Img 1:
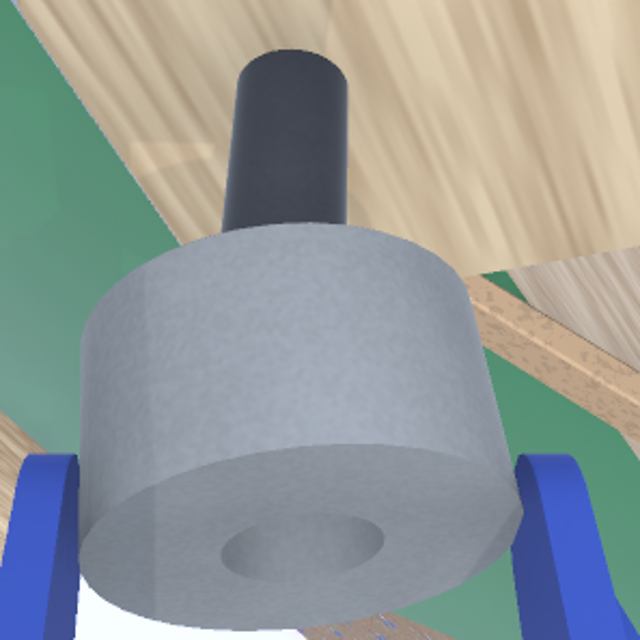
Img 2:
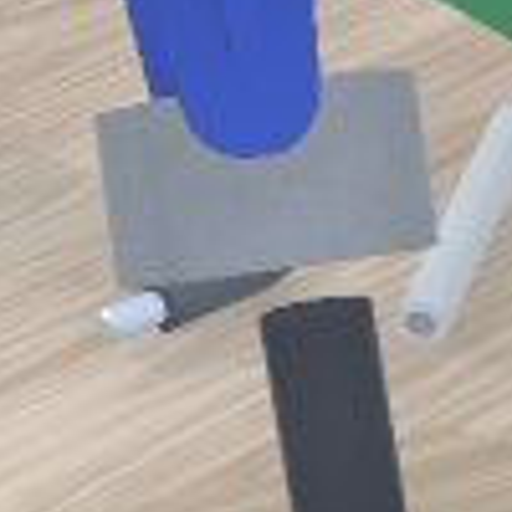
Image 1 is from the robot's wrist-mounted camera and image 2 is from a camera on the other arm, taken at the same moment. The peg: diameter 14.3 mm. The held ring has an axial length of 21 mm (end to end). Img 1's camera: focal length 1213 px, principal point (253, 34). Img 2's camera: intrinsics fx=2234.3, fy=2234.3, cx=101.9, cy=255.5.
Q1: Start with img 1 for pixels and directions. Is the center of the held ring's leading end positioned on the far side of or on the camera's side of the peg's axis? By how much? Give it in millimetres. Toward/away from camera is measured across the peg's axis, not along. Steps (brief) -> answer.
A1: Img 1: leading end at (277, 337), peg at (279, 309)
Img 2: leading end at (277, 267), peg at (314, 310)
Let g be the gap along the axis, d the offset away from img 1's camera, and s the offset to the right in img 1
s ≈ 0.1 mm
In img 1 it looks 2.8 mm out along the axis: 0.82 g + 0.57 d = 2.8
In img 2 it looks -3.7 mm across the axis (right is positive): 0.99 d - 0.1 s = -3.7
Solving: g = 6.0 mm, d = -3.7 mm
=> 3.7 mm to the camera's side
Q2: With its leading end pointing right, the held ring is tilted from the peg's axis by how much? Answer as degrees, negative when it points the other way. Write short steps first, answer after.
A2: Leading end at (277, 337)
20 mm back along its center line: (300, 533)
If it were straight, that would be at (266, 529)
The difference has a component of 35.1 px right
At about 11.14 px/mm, that's 35.1 / 11.14 = 3.2 mm
Its rear end leans asin(3.2 / 20) = 9° that way, so its leading end points left
=> -9
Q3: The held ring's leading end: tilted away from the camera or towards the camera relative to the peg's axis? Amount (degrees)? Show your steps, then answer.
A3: If it were straight, the held ring would be seen about 57° from end-on
It's seen about 59° from end-on
Its rear end leans 59 - 57 = 2° away from the camera, so its leading end points towards the camera
=> 2° towards
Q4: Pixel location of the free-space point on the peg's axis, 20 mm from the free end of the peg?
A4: (268, 485)
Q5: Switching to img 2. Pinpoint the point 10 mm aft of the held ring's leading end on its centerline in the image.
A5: (265, 186)
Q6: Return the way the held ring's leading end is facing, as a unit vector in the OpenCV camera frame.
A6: [0.14, 0.99, 0.00]
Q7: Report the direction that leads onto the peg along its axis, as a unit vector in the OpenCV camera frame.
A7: [0.18, 0.97, 0.16]
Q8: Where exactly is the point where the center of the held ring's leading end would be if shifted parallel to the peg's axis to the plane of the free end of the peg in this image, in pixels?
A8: (285, 315)
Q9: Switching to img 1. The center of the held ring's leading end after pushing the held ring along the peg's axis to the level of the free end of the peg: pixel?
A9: (280, 288)
